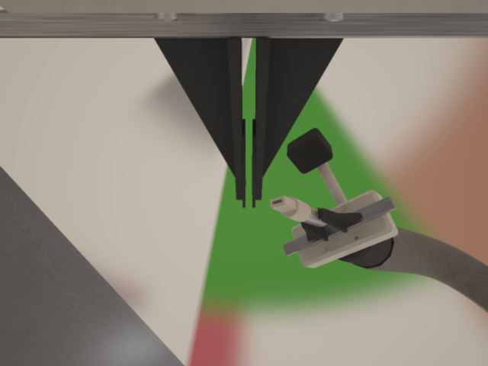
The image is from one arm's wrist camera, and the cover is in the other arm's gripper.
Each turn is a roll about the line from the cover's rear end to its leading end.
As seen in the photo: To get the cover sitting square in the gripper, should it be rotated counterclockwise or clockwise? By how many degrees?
12.9° counterclockwise
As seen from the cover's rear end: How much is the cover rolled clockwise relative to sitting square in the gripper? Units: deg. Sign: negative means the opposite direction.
-12.9
